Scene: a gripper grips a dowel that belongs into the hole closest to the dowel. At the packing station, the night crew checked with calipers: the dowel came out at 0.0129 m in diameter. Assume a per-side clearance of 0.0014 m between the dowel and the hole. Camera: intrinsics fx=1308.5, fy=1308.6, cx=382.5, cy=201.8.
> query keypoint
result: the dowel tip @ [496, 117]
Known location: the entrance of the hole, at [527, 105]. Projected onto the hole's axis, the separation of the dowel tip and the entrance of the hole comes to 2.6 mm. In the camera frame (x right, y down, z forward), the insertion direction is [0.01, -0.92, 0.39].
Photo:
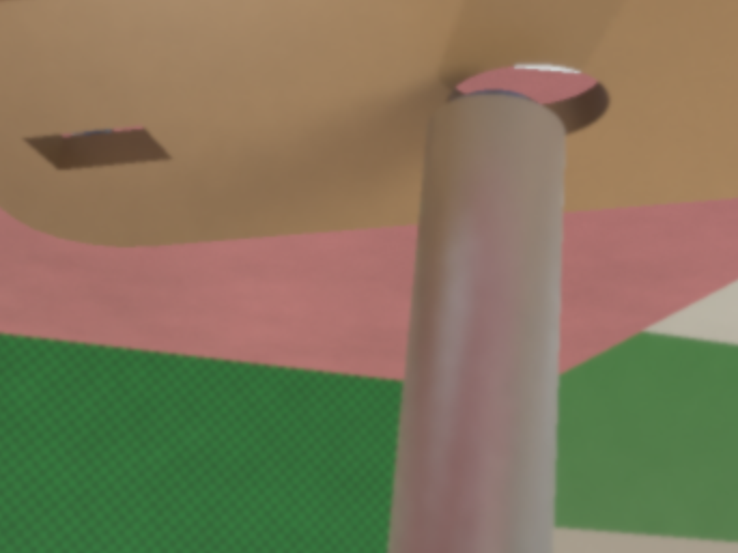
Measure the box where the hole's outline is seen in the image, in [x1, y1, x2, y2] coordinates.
[446, 65, 609, 140]

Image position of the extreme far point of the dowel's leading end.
[497, 143]

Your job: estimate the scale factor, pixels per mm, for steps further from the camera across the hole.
4.8

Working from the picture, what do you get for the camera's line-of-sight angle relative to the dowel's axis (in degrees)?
56

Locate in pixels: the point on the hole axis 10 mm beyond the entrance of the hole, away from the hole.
[530, 199]

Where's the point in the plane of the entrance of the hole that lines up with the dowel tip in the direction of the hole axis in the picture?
[496, 92]

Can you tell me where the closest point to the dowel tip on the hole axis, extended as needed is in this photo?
[528, 129]

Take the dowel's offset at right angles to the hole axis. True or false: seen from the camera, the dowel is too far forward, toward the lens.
True

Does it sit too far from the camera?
No.

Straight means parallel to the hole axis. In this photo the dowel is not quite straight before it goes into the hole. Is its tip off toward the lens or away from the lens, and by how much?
Away from the lens, 7°

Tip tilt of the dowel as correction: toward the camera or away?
As correction, the tip should be tilted 7° toward the camera.

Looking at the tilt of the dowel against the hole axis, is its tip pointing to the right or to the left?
right

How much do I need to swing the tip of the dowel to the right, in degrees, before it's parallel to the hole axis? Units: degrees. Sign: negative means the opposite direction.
-4
